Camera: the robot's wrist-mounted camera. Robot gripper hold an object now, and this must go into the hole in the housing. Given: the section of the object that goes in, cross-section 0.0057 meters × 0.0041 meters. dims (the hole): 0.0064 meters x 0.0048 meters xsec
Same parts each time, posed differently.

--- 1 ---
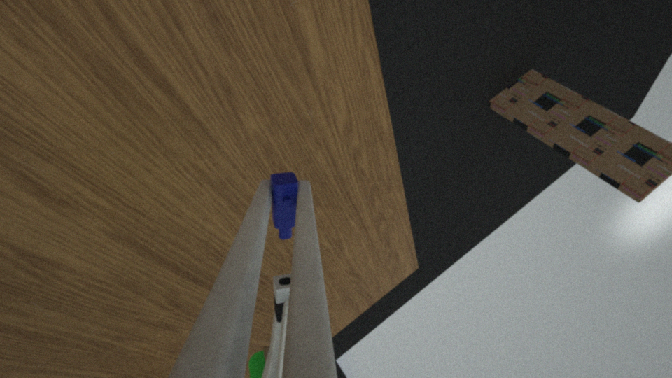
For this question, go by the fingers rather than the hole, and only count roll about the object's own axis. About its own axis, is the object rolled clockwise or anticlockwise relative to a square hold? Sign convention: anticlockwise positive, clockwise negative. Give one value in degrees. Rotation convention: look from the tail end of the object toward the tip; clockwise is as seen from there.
14

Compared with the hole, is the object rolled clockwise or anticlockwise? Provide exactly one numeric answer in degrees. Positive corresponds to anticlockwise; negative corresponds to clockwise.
0

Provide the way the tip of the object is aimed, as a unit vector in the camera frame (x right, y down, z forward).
[-0.05, 0.86, 0.51]

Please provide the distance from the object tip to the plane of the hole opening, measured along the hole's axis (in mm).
26.6 mm

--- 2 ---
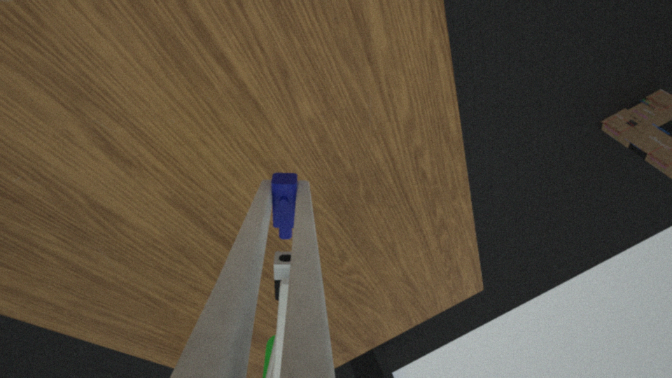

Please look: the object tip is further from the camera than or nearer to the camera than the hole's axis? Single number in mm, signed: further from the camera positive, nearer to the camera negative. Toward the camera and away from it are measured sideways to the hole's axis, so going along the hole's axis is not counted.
0.0

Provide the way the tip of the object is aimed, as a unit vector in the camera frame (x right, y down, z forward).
[-0.05, 0.86, 0.51]

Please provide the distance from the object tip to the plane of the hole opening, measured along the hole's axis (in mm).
12.2 mm

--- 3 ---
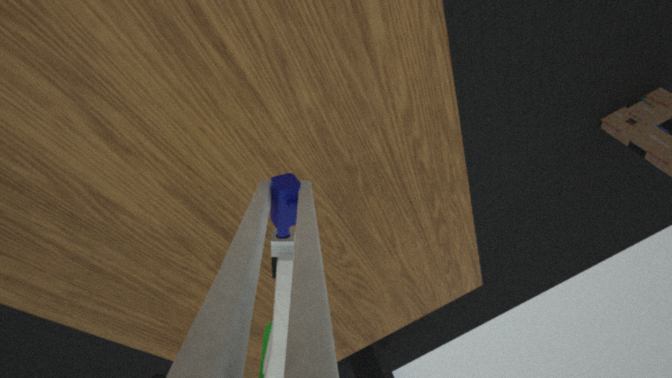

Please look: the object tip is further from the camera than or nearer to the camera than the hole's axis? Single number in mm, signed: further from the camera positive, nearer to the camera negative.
-3.9

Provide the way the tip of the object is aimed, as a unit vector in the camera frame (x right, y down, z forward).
[-0.12, 0.79, 0.60]

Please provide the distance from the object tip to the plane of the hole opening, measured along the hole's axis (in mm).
3.8 mm

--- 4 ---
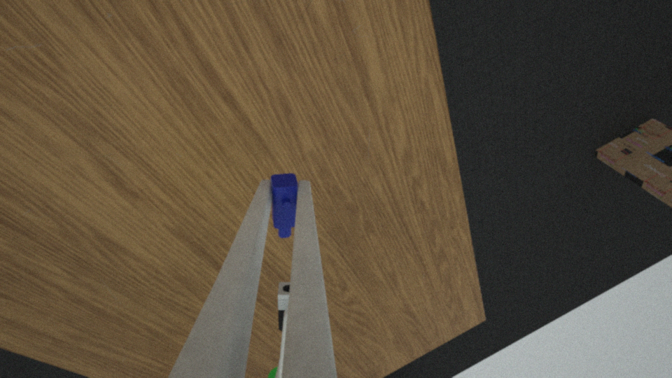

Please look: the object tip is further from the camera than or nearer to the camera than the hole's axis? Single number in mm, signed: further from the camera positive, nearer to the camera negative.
2.3

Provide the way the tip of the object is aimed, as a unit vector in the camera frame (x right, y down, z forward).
[-0.07, 0.81, 0.58]

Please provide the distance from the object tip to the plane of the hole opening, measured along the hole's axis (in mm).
28.5 mm

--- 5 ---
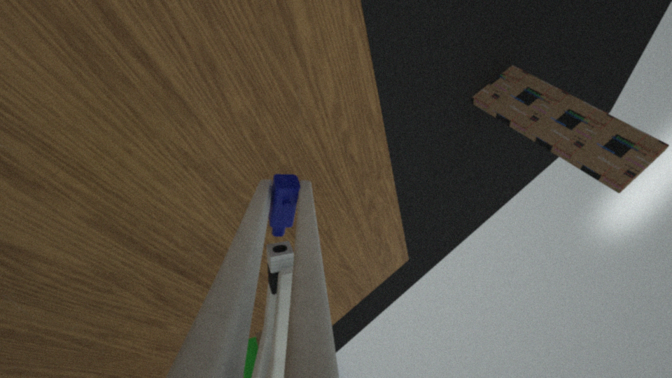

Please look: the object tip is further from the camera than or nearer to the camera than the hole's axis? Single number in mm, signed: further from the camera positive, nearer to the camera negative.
3.4

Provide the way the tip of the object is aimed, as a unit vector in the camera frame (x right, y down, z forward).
[-0.21, 0.78, 0.59]

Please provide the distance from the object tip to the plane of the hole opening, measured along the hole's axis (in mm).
5.8 mm

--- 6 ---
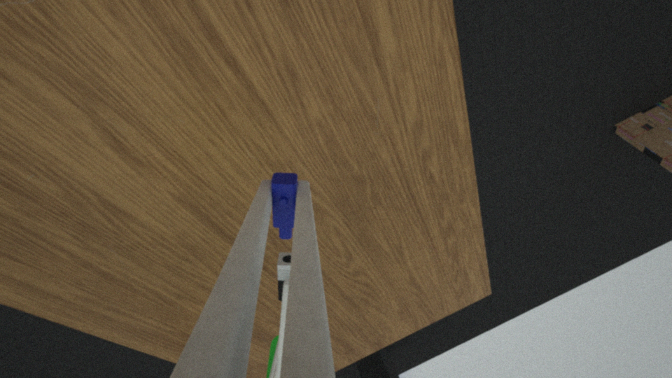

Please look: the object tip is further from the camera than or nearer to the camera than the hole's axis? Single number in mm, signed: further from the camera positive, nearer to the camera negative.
-0.8

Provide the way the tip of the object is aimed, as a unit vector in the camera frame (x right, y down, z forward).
[-0.05, 0.86, 0.51]

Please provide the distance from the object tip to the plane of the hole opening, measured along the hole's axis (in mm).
13.6 mm

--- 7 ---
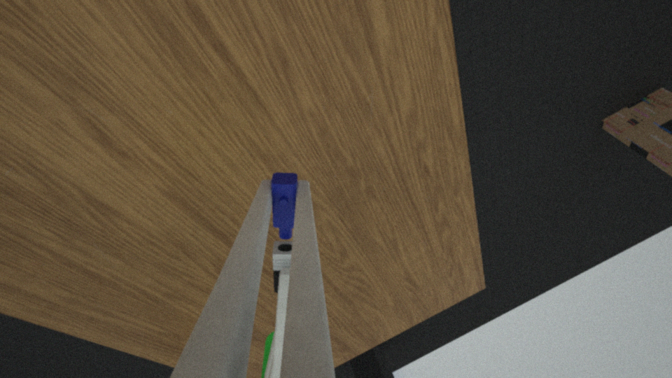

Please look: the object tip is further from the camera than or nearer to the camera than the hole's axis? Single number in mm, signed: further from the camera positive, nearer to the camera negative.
3.9

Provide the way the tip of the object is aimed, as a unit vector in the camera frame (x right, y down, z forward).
[-0.05, 0.86, 0.51]

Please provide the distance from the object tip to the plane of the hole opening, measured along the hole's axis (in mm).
3.0 mm

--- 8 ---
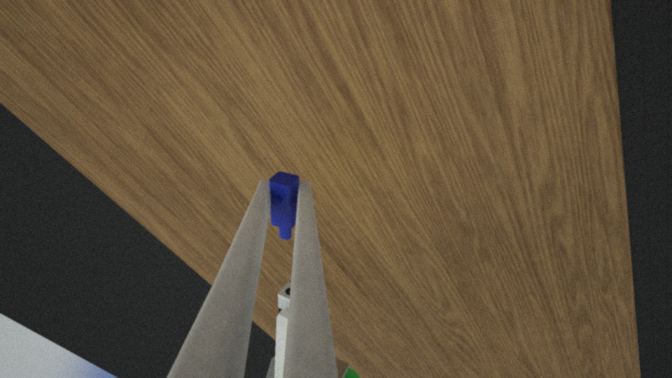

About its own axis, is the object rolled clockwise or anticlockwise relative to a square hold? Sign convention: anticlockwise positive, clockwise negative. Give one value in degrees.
-24

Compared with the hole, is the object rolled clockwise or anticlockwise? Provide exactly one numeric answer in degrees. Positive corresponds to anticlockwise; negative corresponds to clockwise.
6

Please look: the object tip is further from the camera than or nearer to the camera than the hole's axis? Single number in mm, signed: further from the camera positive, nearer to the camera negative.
1.7

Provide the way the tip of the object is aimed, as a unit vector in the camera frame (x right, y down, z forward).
[-0.05, 0.86, 0.51]

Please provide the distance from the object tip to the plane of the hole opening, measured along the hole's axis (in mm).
32.2 mm
